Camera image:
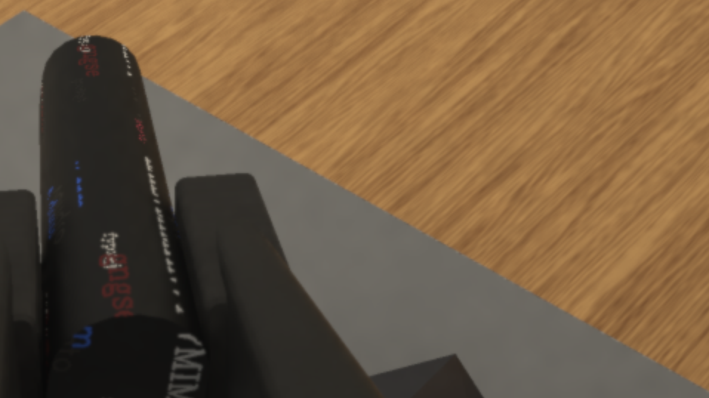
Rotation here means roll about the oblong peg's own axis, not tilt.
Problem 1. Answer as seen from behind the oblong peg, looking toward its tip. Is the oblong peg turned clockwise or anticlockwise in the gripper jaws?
clockwise
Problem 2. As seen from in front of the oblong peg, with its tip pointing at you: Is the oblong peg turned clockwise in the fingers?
no
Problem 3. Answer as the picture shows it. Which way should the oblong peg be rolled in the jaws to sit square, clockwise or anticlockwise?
anticlockwise
